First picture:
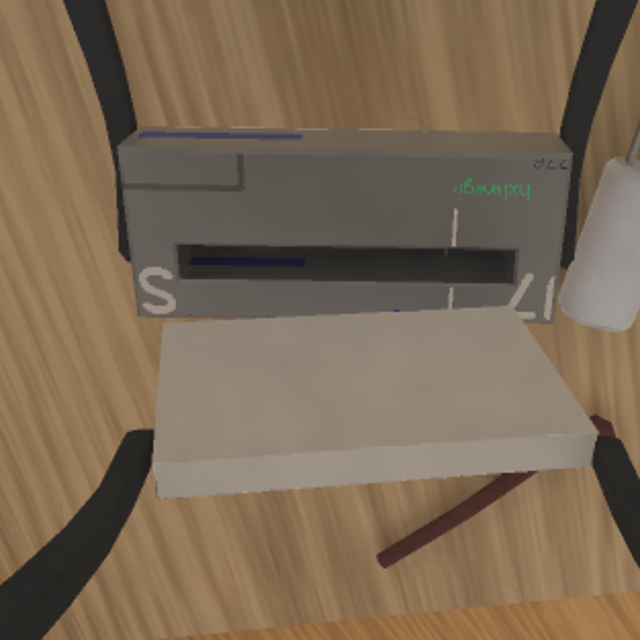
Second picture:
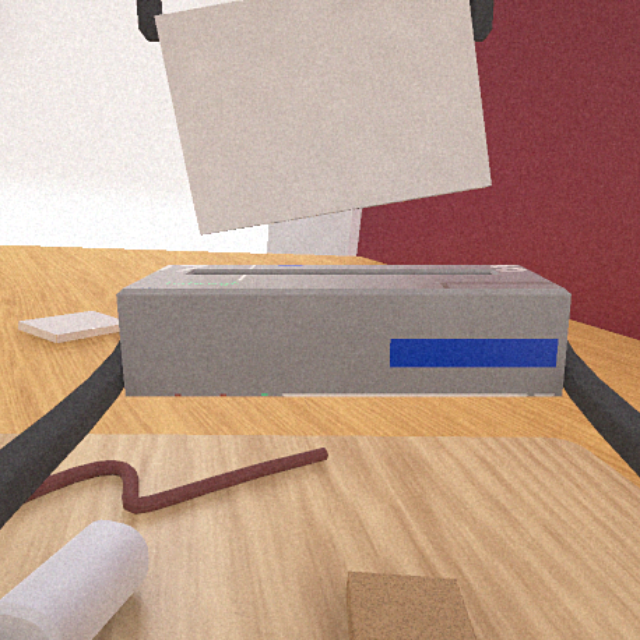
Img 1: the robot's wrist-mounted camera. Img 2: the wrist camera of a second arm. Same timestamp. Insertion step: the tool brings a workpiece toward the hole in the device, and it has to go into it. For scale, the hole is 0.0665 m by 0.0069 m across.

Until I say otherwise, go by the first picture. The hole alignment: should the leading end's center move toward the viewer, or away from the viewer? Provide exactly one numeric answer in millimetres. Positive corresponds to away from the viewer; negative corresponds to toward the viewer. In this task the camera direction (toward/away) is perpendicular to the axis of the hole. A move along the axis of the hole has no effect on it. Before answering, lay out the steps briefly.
The first picture: leading end at [342, 329], hole at [346, 265]
The second picture: leading end at [344, 211], hole at [342, 271]
Let g be the gap along the axis, d the offset away from the first picture's camera, and s the offset to the right in the first picture
s ≈ 0.4 mm
In the first picture it looks 11.9 mm out along the axis: 0.31 g + 0.95 d = 11.9
In the second picture it looks 13.8 mm out along the axis: 0.99 g + 0.15 d + 0.01 s = 13.8
Solving: g = 12.7 mm, d = 8.4 mm
Final answer: -8.4
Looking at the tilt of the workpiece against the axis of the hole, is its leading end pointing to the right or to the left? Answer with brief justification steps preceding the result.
Leading end at [342, 329]
30 mm back along its center line: [365, 408]
If it were straight, that would be at [335, 399]
The difference has a component of 31.6 px to the right
At about 6.18 px/mm, that's 31.6 / 6.18 = 5.1 mm
Its back end leans asin(5.1 / 30) = 10° that way, so its leading end points to the left
Final answer: left
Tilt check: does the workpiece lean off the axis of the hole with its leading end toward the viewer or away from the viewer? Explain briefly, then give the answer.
Leading end at [342, 329]
30 mm back along its center line: [365, 408]
If it were straight, that would be at [335, 399]
The difference has a component of 7.6 px away from the viewer
At about 5.51 px/mm, that's 7.6 / 5.51 = 1.4 mm
Its back end leans asin(1.4 / 30) = 3° that way, so its leading end points toward the viewer
Final answer: toward
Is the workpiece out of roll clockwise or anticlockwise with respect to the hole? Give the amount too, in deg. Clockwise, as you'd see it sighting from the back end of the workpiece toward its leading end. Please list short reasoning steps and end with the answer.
Across its leading end, its midline runs from [164, 338] to [510, 320]
Matched to the hole, that would run from [164, 338] to [510, 320]
So it's rolled about 0°
Final answer: 0 degrees
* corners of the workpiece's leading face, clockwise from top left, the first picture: [162, 322], [511, 305], [508, 335], [166, 354]
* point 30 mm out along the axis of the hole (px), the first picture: [340, 321]
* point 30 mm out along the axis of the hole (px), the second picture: [342, 129]
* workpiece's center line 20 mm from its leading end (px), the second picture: [329, 120]
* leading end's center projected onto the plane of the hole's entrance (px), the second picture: [344, 266]
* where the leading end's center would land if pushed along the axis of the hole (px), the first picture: [344, 305]
